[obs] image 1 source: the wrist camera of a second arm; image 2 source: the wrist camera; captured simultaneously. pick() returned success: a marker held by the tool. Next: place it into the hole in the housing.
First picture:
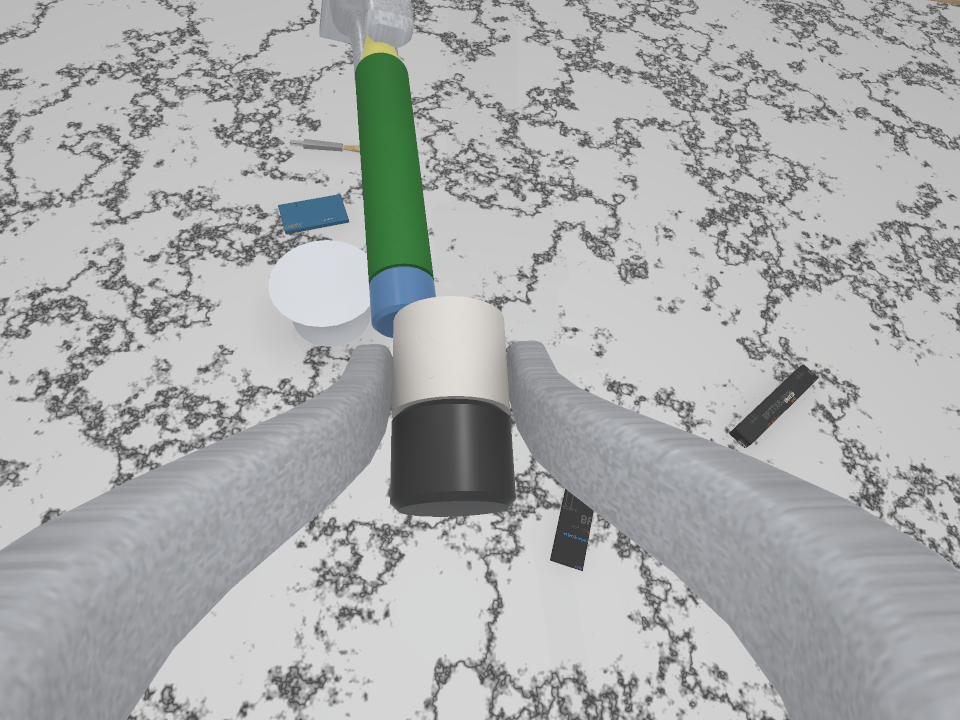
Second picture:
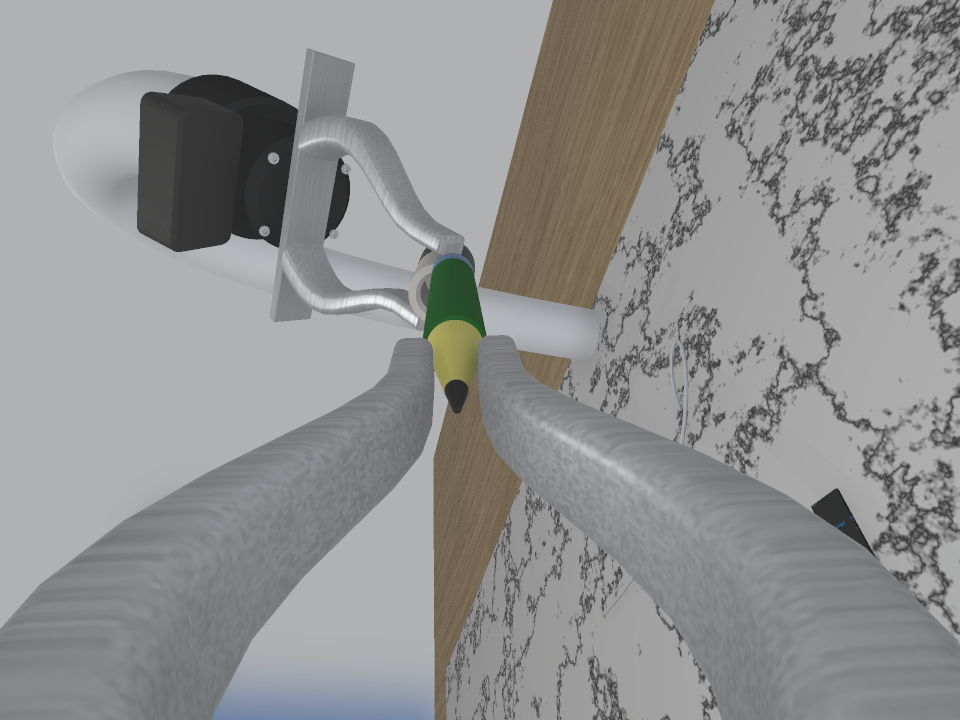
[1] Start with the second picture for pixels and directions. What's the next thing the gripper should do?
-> Tilt the marker's rear end 2 deg left and 5 deg to the far side, pivoting on its leading end. Shift the marker 2.6 mm left and 9.5 mm to the far side. Then push it straight in.
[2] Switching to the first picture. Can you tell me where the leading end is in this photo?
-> [405, 325]
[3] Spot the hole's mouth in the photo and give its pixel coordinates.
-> [449, 323]
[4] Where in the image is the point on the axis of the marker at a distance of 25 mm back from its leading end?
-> [397, 234]
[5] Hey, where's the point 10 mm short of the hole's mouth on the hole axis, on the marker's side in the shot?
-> [448, 284]
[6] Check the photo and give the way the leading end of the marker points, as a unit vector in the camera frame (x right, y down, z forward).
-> [0.13, 0.90, -0.40]
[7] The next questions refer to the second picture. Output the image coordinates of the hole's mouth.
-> [440, 295]
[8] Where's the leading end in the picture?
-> [452, 273]
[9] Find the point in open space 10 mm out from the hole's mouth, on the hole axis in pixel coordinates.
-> [438, 304]
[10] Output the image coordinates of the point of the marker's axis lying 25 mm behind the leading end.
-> [453, 289]
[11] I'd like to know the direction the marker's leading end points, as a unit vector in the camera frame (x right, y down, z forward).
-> [-0.04, -0.37, 0.93]
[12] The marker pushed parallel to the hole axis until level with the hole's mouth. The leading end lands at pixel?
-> [452, 272]
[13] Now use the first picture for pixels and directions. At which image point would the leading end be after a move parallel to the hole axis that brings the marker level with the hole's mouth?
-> [405, 328]
